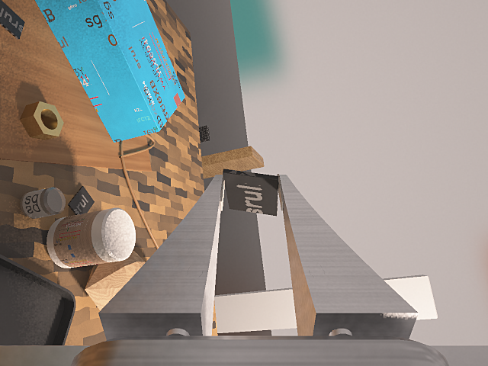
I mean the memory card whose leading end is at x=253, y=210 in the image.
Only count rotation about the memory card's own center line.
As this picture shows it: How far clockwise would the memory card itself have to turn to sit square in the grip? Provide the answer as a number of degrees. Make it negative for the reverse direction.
-12

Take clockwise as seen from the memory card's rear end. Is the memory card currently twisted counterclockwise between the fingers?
No

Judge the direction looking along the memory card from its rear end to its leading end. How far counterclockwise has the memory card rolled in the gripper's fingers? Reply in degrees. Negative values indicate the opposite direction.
-12

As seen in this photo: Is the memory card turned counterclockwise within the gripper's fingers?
No
